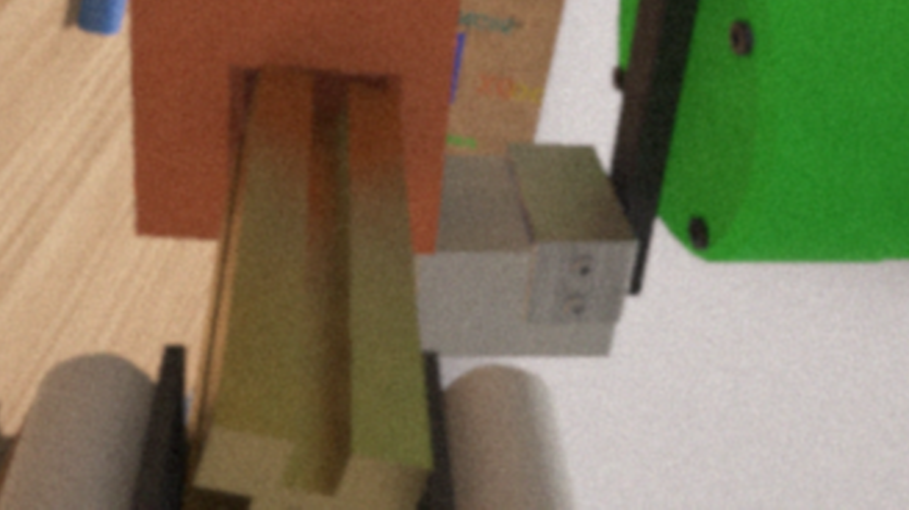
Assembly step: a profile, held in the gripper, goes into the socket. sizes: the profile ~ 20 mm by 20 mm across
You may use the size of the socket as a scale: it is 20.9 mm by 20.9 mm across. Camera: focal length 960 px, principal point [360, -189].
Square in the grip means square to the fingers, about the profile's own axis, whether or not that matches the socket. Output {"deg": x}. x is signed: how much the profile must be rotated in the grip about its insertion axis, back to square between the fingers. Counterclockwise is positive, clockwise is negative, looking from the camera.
{"deg": 13}

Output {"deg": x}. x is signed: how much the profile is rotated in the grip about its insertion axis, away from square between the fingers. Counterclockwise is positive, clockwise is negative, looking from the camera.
{"deg": -13}

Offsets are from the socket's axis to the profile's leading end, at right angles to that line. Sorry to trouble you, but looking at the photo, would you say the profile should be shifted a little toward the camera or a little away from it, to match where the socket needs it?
away

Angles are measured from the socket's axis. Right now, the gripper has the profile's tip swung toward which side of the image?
Left

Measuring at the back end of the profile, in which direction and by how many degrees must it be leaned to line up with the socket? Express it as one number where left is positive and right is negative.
+2°

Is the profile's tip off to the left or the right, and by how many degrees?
The left, 2°

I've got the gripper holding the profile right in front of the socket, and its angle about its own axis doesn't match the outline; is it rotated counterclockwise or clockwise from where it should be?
It's rotated 13° clockwise from where it should be.

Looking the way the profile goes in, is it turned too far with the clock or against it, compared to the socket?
With it

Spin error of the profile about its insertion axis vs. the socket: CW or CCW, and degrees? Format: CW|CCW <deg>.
CW 13
